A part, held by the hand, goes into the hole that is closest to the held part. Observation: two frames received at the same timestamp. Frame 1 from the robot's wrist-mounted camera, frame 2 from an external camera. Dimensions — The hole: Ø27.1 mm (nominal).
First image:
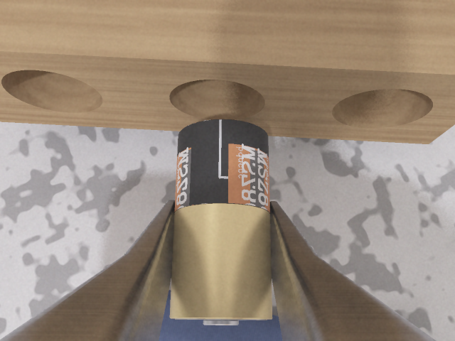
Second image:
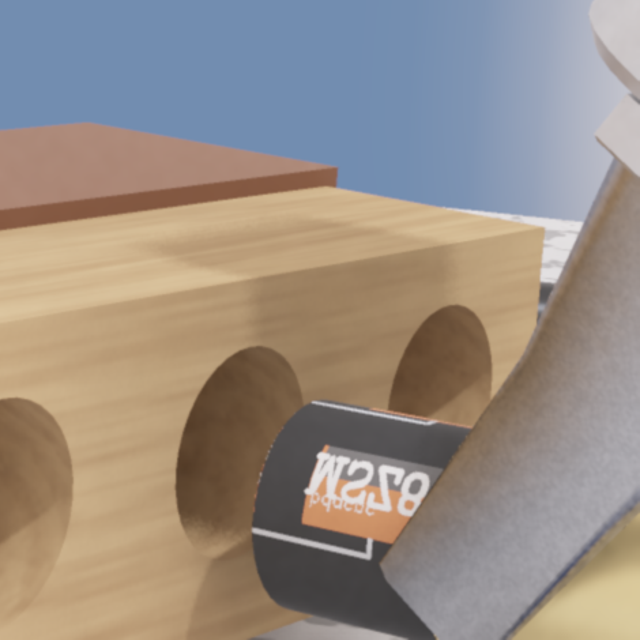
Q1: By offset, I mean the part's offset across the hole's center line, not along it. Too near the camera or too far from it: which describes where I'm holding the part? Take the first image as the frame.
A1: Too far from it.

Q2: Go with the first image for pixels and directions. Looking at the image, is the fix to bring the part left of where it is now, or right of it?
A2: The fix is to bring it left.

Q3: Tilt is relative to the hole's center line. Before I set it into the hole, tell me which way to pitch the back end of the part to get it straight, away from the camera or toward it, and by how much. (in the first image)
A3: Away from the camera by 3°

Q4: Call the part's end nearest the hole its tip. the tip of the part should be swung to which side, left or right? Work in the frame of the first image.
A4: right

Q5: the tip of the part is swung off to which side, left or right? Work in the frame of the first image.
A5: left
